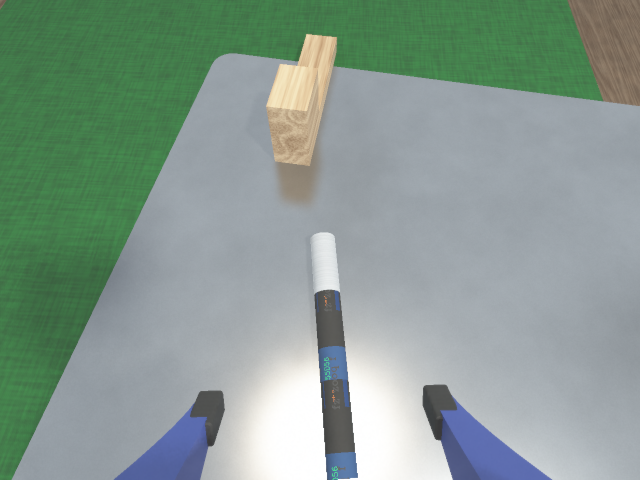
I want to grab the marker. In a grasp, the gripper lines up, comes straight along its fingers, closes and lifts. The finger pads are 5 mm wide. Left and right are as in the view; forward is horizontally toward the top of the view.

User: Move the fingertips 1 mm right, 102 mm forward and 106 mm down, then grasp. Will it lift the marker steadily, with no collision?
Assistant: Yes.

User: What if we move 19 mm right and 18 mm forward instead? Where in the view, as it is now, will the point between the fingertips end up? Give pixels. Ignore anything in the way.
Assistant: [379, 341]

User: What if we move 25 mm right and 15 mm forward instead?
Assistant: [398, 350]

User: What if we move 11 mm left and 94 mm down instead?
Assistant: [302, 427]
